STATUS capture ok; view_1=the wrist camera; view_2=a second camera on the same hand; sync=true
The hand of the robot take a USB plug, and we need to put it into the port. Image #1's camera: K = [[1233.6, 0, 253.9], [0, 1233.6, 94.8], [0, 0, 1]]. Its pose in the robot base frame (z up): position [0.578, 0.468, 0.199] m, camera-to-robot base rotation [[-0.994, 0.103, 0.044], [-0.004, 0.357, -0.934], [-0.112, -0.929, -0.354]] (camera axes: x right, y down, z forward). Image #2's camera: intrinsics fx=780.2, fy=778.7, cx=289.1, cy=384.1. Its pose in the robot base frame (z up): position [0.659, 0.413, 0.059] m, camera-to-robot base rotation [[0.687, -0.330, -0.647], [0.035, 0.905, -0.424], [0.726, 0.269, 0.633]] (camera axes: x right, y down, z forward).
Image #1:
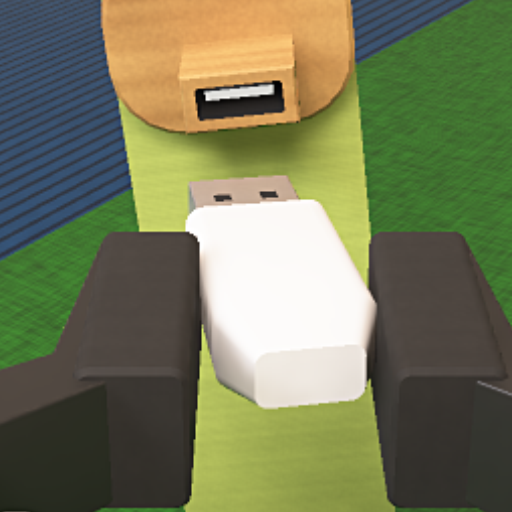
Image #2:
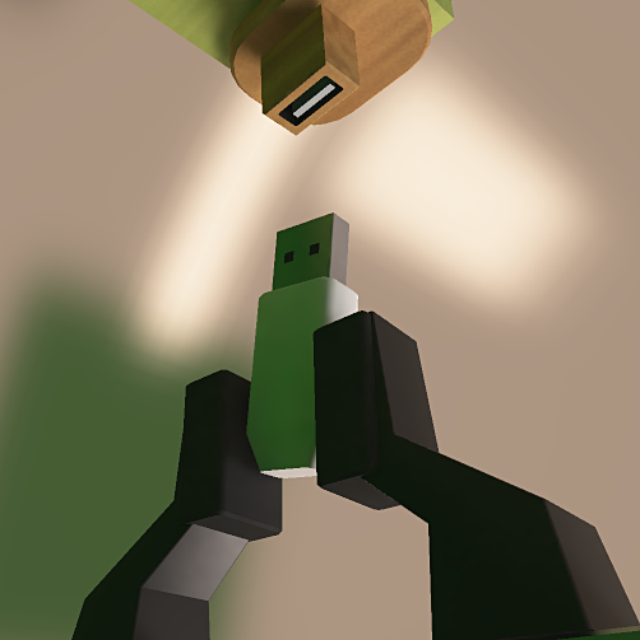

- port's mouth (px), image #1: [239, 100]
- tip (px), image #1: [238, 194]
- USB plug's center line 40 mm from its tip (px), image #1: [308, 371]
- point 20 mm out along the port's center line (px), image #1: [237, 158]
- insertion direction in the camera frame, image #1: [0.00, -0.36, 0.93]
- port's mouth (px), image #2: [310, 101]
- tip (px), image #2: [312, 227]
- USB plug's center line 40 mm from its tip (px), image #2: [295, 467]
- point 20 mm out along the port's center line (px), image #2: [315, 190]
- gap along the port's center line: 28.1 mm
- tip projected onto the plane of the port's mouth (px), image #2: [305, 98]
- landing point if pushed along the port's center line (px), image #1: [241, 108]
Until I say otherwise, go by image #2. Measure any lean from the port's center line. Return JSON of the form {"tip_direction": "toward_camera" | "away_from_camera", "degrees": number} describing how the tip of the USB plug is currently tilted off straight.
{"tip_direction": "toward_camera", "degrees": 7.7}
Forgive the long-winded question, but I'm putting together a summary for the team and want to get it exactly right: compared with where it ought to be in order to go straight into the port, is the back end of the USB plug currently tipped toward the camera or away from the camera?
Away
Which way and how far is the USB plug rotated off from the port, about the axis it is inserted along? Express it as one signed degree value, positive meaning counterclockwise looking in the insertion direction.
-6.4°
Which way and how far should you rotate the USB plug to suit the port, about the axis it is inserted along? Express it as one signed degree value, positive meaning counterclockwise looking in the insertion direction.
+6.4°
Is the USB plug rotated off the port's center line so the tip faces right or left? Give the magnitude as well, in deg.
right, 6.7 deg
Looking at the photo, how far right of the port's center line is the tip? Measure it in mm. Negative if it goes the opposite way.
-0.9
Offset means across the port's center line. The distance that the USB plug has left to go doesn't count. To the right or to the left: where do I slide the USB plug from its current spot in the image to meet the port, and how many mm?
To the right, 0.9 mm
